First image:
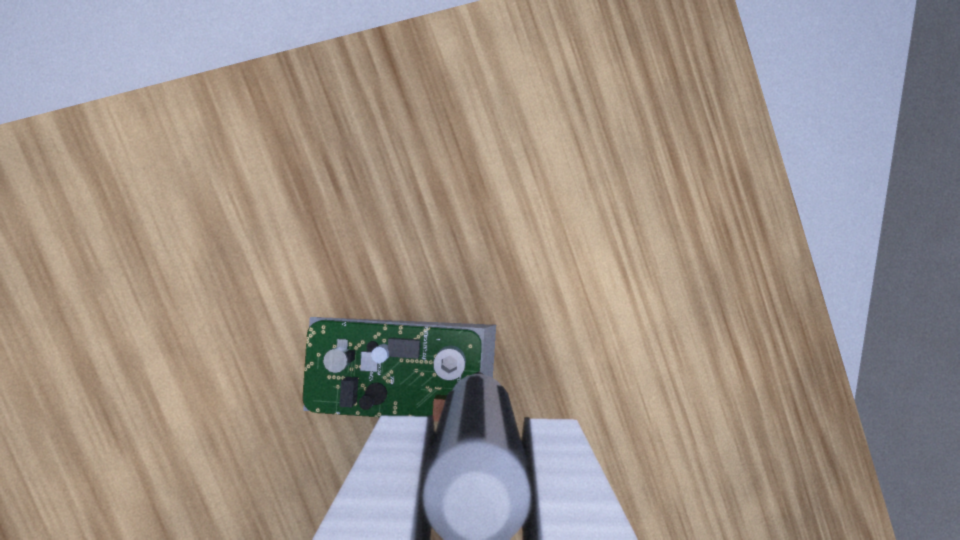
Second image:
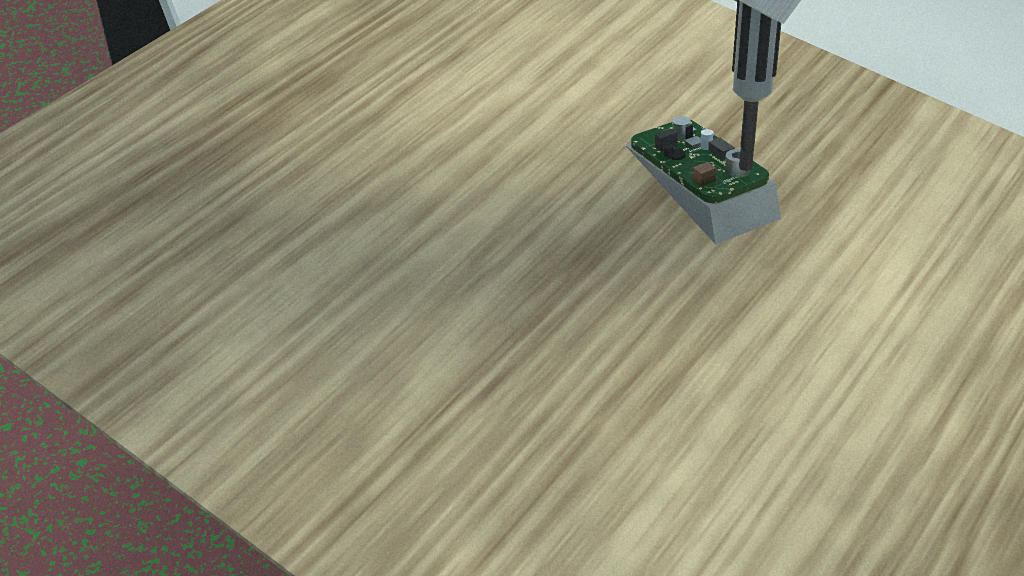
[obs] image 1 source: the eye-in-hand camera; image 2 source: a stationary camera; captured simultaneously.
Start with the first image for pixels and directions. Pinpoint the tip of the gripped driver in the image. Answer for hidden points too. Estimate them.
(478, 379)
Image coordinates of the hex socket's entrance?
(449, 364)
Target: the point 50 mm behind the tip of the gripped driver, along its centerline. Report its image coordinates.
(478, 419)
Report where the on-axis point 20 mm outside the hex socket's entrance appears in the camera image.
(444, 377)
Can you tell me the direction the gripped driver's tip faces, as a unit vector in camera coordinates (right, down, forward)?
[0.00, 0.04, 1.00]
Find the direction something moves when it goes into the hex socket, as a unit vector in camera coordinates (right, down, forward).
[0.00, 0.01, 1.00]
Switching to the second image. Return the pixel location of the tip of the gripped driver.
(745, 168)
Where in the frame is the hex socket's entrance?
(738, 155)
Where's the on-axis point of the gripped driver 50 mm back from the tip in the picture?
(755, 50)
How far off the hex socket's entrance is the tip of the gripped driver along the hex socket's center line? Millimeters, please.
0.2 mm
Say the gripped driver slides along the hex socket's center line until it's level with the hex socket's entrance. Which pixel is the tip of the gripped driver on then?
(745, 168)
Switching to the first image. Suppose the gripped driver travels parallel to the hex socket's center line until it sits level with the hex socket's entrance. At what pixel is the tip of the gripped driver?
(478, 379)
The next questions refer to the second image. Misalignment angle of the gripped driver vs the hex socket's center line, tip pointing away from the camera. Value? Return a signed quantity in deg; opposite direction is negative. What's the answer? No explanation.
-1
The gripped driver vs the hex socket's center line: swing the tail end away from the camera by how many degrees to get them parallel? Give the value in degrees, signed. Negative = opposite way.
-1
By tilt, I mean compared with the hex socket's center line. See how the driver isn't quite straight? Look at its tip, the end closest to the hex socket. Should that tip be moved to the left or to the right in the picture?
Right
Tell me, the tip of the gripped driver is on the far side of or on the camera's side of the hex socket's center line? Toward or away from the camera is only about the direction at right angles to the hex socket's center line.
camera's side
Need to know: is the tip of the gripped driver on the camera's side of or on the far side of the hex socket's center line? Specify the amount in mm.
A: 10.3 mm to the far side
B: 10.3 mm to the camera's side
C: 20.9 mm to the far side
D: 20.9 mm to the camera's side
B
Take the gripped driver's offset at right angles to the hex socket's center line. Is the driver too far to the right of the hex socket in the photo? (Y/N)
Y
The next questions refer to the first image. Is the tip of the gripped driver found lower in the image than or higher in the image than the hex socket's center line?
lower
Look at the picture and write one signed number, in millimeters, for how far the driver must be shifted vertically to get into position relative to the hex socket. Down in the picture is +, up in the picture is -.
-4.8 mm
